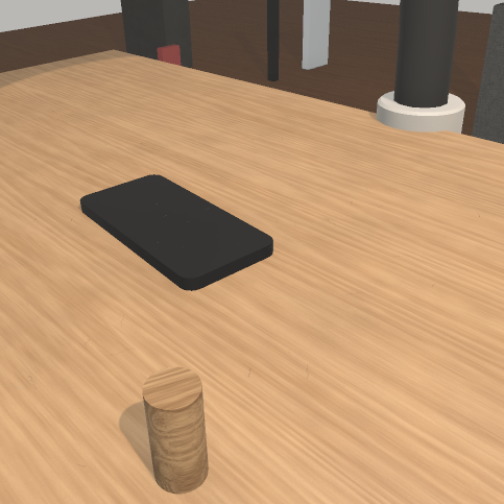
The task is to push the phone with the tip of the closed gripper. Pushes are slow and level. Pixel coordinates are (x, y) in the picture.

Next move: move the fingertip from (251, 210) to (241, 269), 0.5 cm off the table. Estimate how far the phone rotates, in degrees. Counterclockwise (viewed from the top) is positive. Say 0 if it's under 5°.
-24

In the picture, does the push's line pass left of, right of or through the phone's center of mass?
Right of it

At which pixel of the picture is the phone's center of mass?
(169, 223)

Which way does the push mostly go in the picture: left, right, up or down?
down
